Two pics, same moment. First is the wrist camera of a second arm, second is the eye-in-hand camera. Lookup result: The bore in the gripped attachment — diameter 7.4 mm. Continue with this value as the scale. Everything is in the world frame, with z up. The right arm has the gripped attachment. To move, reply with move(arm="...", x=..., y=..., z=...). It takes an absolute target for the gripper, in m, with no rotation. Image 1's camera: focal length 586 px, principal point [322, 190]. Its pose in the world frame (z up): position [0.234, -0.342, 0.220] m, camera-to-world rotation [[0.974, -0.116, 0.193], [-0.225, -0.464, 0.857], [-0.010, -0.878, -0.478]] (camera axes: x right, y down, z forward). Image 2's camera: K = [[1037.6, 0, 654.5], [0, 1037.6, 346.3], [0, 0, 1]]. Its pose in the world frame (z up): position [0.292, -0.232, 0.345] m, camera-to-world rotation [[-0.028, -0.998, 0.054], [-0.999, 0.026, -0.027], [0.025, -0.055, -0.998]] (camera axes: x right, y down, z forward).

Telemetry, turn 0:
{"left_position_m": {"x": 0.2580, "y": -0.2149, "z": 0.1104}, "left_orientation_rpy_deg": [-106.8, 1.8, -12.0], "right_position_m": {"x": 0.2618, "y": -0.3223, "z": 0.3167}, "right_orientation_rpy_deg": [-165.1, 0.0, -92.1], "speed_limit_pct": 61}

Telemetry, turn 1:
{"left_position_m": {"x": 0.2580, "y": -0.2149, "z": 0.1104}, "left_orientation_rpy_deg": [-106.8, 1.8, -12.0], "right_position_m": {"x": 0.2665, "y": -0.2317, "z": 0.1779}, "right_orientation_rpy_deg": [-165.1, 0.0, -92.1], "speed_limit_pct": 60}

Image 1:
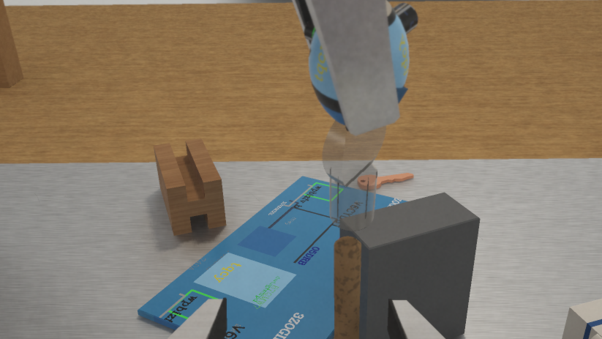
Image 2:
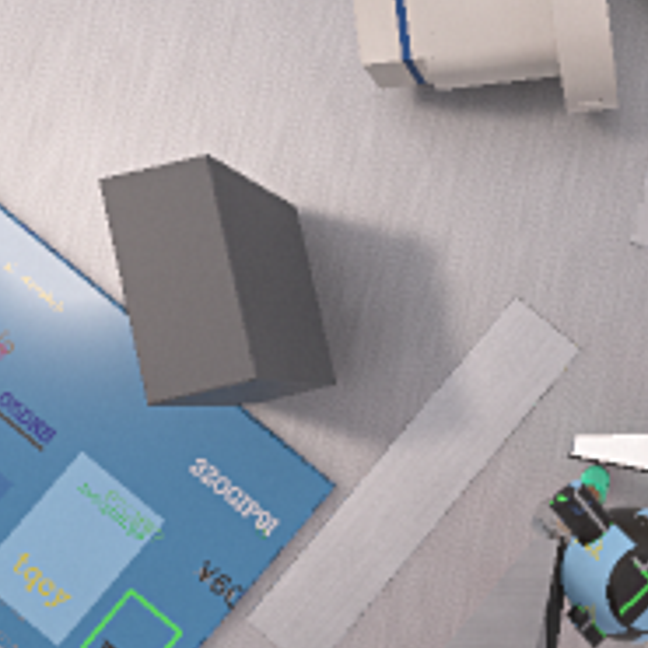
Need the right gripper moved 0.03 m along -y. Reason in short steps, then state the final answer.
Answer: Now at {"x": 0.2665, "y": -0.2317, "z": 0.1779}
Move by {"x": 0.0000, "y": -0.0300, "z": 0.0000}
x: 0.2665 + 0.0000 = 0.2665
y: -0.2317 - 0.0300 = -0.2617
z: 0.1779 + 0.0000 = 0.1779
=> move(arm="right", x=0.2665, y=-0.2617, z=0.1779)

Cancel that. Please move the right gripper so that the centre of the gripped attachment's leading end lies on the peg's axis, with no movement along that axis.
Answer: move(arm="right", x=0.2648, y=-0.2342, z=0.1779)
